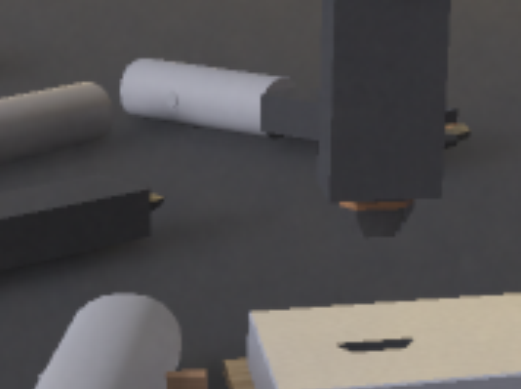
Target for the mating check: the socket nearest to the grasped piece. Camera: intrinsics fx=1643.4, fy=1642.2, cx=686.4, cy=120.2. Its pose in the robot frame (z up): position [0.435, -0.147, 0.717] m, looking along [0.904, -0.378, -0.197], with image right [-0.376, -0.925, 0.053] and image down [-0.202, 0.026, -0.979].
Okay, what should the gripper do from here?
It's lined up and straight, so slide it straight in.

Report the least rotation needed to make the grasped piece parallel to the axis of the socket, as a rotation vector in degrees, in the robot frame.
[0, 0, 0]

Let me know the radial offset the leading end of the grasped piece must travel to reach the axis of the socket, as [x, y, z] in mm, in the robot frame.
[-0.2, -0.2, 0.0]

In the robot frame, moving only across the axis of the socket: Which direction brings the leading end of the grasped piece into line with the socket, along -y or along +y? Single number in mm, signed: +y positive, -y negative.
-0.2

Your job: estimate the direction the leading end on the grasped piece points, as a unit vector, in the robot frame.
[0.07, 0.00, -1.00]
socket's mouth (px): (376, 345)
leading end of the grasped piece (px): (377, 234)
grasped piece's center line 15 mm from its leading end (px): (382, 113)
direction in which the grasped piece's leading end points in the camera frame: [-0.08, 0.96, 0.26]
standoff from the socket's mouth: 14.1 mm
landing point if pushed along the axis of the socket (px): (374, 345)
